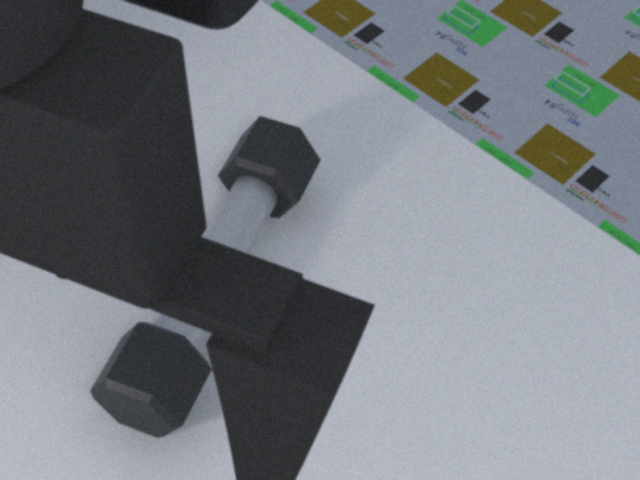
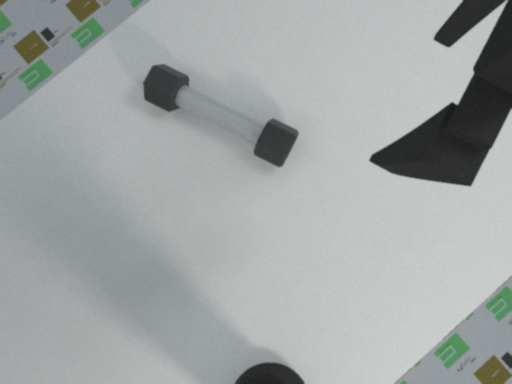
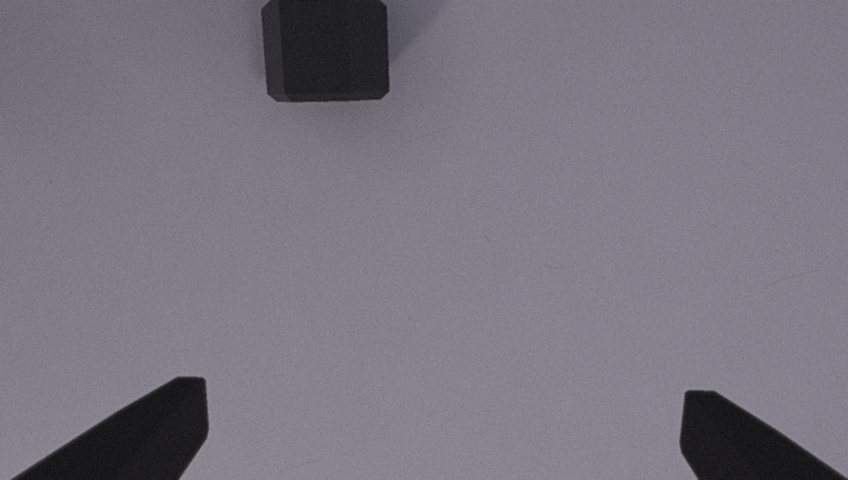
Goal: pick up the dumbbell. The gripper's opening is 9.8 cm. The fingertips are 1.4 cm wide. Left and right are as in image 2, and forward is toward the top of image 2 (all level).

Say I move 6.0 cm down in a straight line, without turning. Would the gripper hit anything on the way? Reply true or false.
false
